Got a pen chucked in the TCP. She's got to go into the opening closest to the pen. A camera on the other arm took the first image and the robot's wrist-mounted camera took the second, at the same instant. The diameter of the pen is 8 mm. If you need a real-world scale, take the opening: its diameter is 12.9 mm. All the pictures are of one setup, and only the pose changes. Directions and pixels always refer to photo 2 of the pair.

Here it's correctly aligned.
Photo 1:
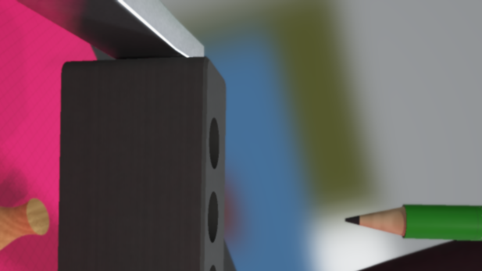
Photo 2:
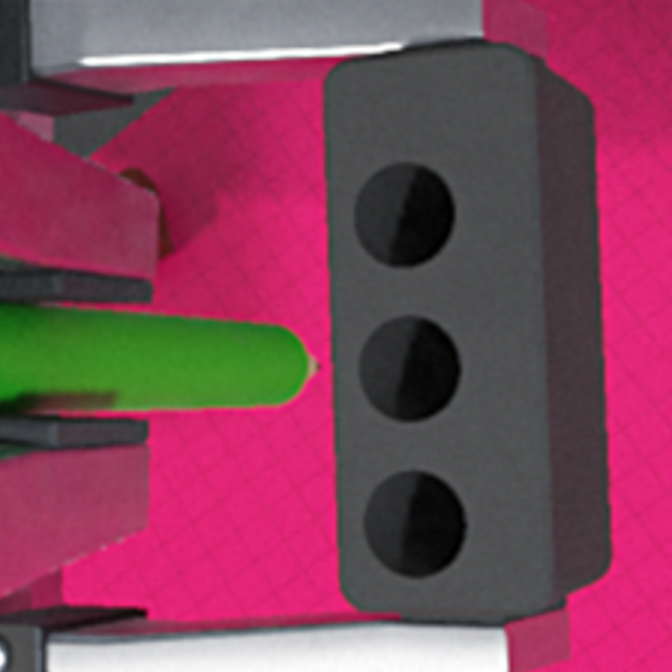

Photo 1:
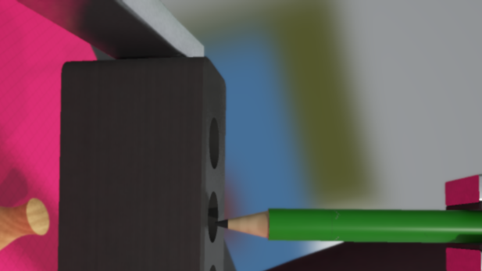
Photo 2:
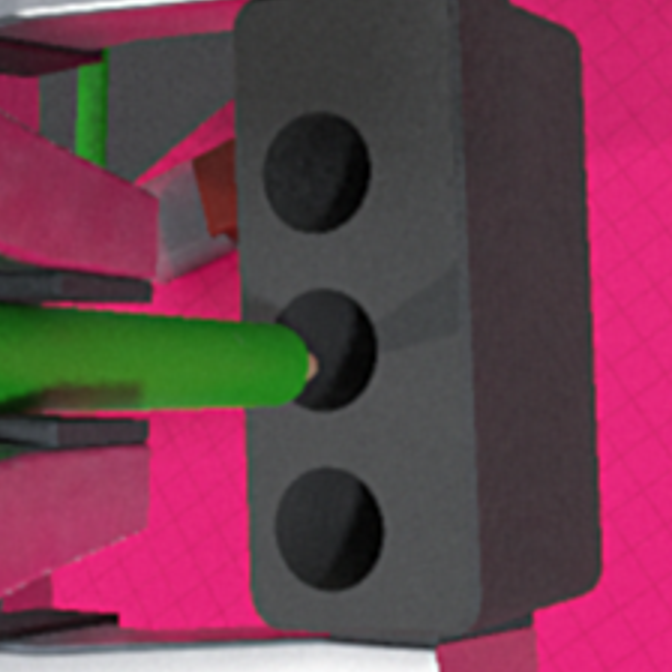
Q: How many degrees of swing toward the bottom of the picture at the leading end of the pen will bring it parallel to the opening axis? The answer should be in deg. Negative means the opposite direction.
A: -1
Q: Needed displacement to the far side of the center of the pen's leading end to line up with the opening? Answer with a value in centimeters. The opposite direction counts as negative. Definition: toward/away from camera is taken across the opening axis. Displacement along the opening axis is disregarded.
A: -0.04
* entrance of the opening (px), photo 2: (322, 350)
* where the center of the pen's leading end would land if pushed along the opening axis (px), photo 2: (319, 366)

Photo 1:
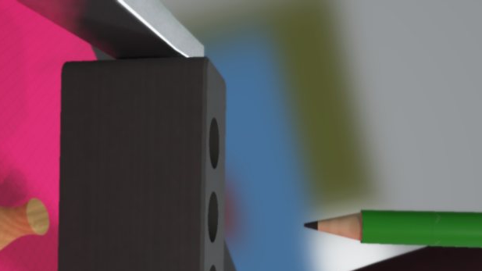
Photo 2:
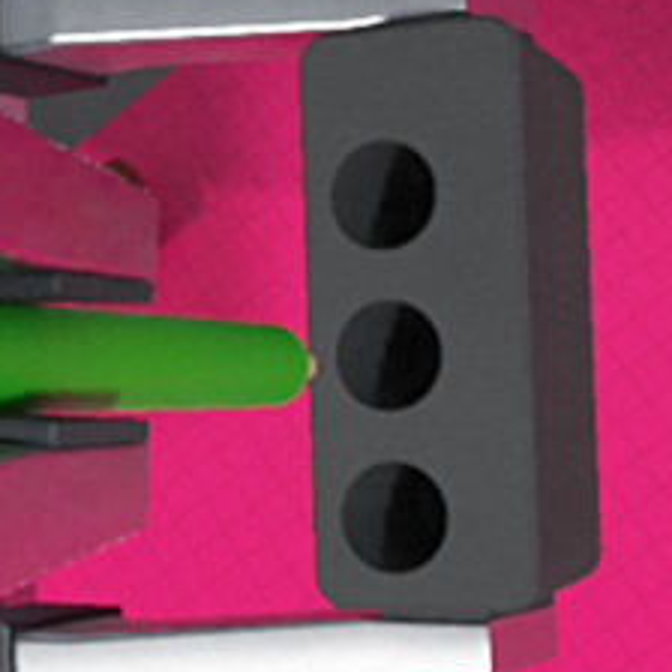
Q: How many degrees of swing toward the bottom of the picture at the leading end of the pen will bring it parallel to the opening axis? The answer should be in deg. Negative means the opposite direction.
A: 0
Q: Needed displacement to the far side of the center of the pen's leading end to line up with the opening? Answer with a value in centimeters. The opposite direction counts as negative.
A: -0.05
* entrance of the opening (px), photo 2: (388, 355)
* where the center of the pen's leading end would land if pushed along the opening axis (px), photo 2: (384, 368)

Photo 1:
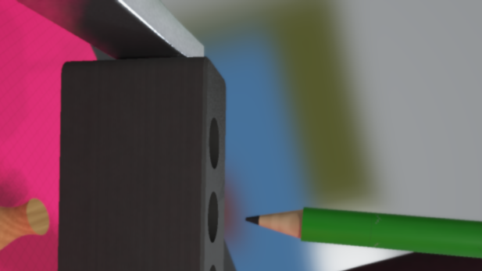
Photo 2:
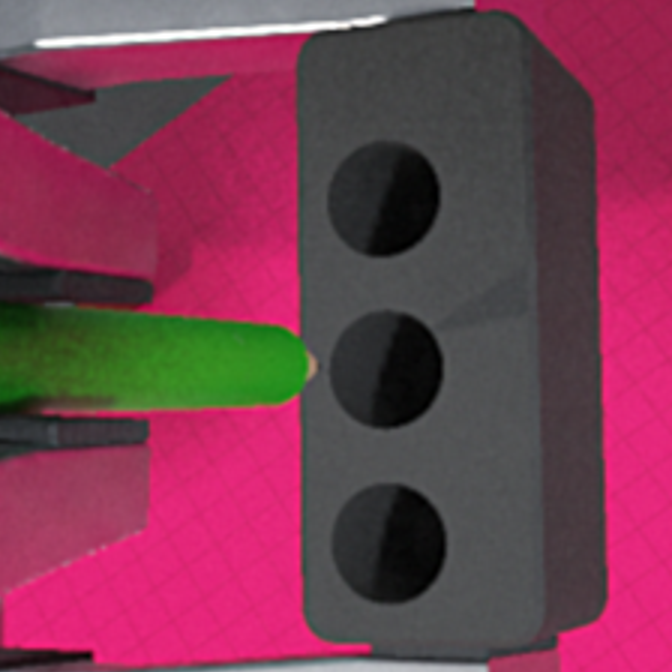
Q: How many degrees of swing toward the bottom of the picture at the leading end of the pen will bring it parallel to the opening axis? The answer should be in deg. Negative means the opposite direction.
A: 4
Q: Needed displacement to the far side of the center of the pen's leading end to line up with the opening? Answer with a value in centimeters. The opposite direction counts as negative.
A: -0.45
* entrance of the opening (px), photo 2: (386, 369)
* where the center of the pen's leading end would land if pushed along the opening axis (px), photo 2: (344, 372)

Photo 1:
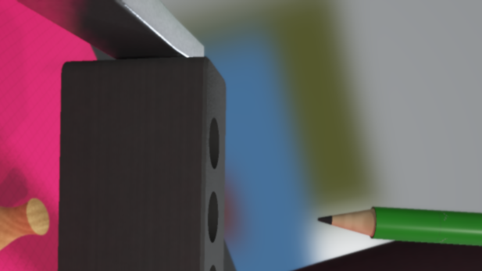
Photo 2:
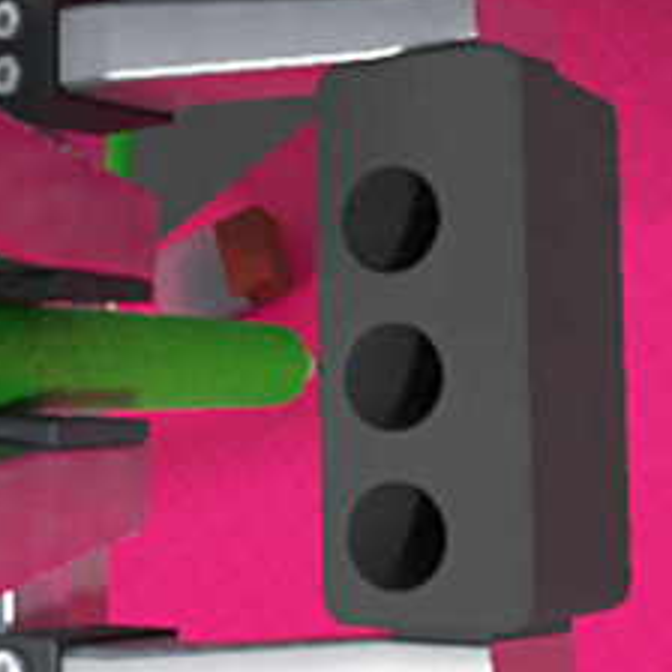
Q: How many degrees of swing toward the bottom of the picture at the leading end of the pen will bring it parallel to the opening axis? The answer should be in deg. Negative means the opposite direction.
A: 1
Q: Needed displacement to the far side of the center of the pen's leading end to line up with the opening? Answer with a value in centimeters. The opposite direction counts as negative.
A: 0.34
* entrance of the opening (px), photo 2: (393, 377)
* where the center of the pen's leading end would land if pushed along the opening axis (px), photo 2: (419, 377)
